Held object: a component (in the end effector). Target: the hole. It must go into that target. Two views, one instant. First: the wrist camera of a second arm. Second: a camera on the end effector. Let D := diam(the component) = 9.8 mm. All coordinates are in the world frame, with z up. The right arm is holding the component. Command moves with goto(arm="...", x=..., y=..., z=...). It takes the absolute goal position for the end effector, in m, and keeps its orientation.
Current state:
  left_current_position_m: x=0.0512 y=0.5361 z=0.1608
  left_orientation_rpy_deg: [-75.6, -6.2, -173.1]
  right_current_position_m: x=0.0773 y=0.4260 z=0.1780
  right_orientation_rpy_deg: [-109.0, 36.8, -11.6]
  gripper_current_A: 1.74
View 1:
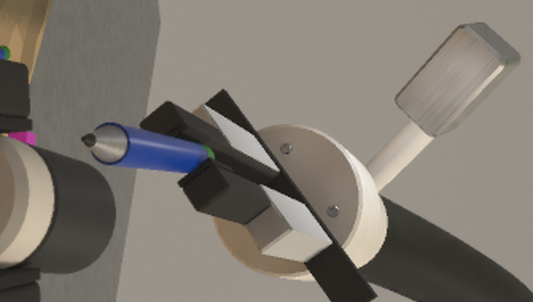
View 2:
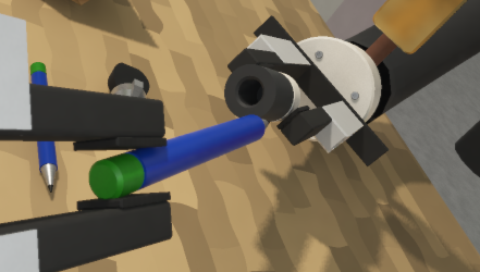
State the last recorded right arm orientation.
[-109.0, 36.8, -11.6]
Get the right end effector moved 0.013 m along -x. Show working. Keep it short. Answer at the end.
Now at x=0.0773 y=0.4260 z=0.1780
Move by x=-0.0130 y=0.0000 z=0.0000
x: 0.0773 - 0.0130 = 0.0643
y: 0.4260 + 0.0000 = 0.4260
z: 0.1780 + 0.0000 = 0.1780
Answer: goto(arm="right", x=0.0643, y=0.4260, z=0.1780)
